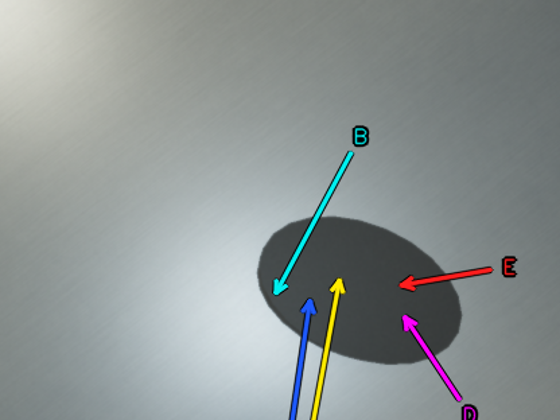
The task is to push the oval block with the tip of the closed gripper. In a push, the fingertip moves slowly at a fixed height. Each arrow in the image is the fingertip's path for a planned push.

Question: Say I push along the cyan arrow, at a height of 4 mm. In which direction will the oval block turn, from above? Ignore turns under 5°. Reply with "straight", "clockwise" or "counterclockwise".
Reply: counterclockwise
